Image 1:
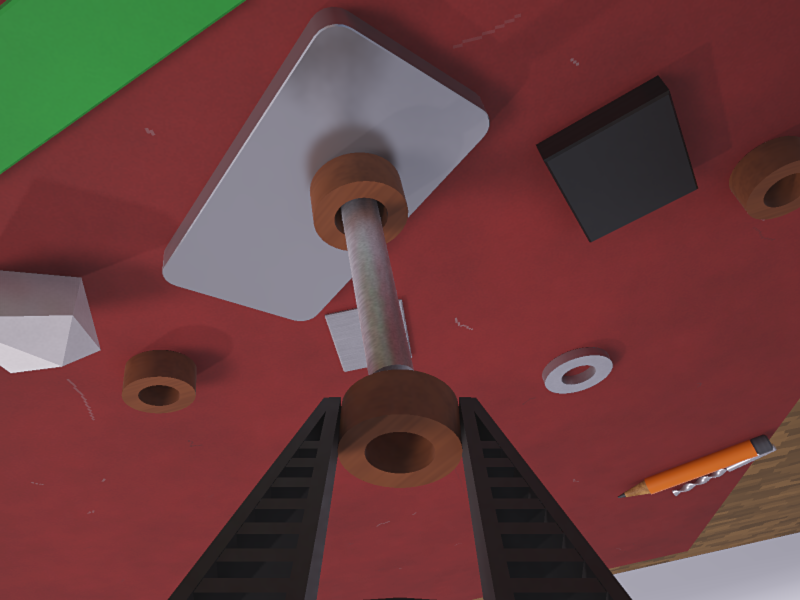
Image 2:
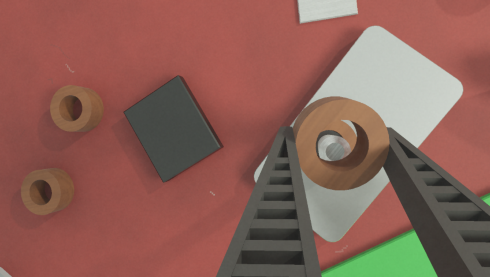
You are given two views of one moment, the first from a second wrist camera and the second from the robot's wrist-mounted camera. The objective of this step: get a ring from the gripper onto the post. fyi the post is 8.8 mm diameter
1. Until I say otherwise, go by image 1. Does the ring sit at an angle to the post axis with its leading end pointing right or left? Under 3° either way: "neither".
right
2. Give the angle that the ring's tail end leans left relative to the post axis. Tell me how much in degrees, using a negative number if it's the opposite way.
9
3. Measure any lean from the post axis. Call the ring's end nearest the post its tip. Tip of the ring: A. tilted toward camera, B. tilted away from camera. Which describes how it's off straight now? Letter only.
B
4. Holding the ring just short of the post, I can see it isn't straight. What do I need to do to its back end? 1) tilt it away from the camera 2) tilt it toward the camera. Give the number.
1
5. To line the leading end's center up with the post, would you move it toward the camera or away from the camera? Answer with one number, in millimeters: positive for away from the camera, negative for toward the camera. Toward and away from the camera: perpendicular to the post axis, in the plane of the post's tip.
-3.9
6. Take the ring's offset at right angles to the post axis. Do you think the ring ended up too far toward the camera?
No
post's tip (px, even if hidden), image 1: [393, 385]
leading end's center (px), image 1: [399, 407]
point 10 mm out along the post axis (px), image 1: [402, 433]
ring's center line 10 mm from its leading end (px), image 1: [399, 451]
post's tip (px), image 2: [335, 151]
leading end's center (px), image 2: [332, 137]
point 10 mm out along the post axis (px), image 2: [337, 153]
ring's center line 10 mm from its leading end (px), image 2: [341, 145]
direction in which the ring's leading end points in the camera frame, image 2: [0.02, -0.19, 0.98]
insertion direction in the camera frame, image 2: [0.19, -0.02, 0.98]
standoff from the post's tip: 2.7 mm
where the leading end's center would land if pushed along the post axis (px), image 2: [332, 137]
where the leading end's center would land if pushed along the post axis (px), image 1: [397, 395]
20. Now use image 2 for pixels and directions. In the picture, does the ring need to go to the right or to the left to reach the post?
It needs to go to the right.
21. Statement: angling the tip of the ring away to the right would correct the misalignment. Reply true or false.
true
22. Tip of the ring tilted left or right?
Left
